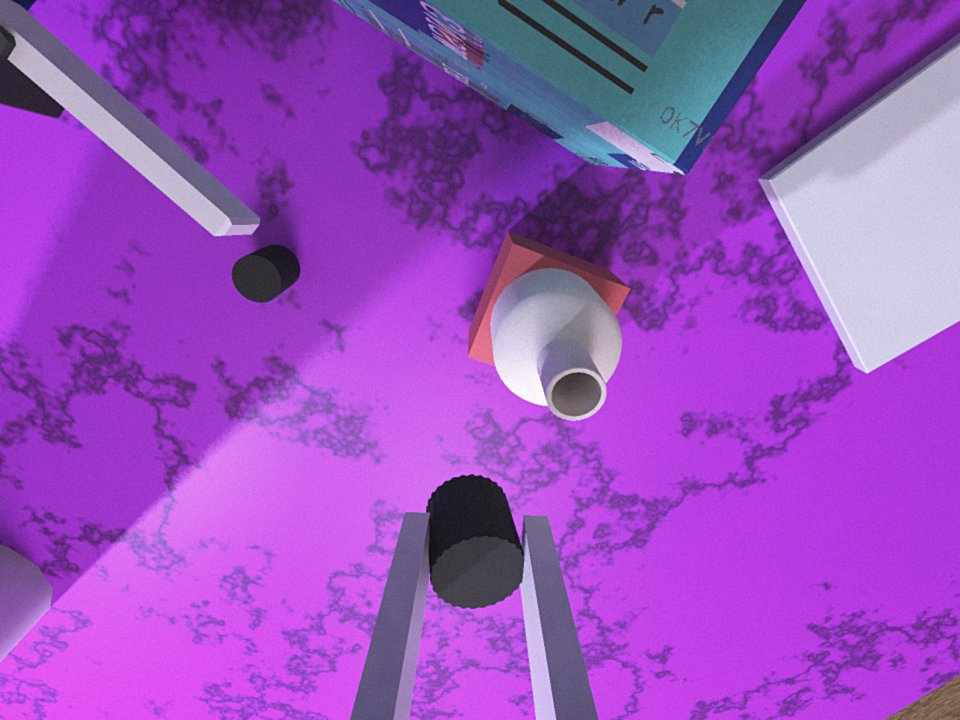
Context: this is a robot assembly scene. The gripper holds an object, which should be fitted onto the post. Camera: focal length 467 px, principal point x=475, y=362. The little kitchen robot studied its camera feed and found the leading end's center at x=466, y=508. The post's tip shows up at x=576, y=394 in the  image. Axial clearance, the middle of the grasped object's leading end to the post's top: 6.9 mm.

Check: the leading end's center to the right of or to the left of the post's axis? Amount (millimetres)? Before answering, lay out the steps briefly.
Leading end at x=466, y=508, post at x=576, y=394
Gap along the axis ≈ 6.9 mm
Pushed straight on, it lands at x=467, y=490
Its miss has a component of 121.9 px to the left
Scale that way ≈ 3.9 px/mm
Offset = 121.9 / 3.9 = 31.3 mm
=> left, 31.3 mm
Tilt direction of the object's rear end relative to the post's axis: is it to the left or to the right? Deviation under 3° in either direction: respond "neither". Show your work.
Leading end at x=466, y=508
20 mm back along its center line: x=478, y=570
If it were straight, that would be at x=465, y=572
The difference has a component of 12.6 px to the right
At about 4.57 px/mm, that's 12.6 / 4.57 = 2.8 mm
Its rear end leans asin(2.8 / 20) = 8° that way, so its leading end points to the left
=> right
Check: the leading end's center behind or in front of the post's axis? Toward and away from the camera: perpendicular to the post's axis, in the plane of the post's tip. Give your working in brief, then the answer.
Leading end at x=466, y=508, post at x=576, y=394
Gap along the axis ≈ 6.9 mm
Pushed straight on, it lands at x=467, y=490
Its miss has a component of 79.0 px away from the viewer
Scale that way ≈ 3.25 px/mm
Offset = 79.0 / 3.25 = 24.3 mm
=> behind
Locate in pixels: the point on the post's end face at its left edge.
x=545, y=399
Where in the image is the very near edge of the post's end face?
x=573, y=367
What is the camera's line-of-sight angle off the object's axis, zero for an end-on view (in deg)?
41°
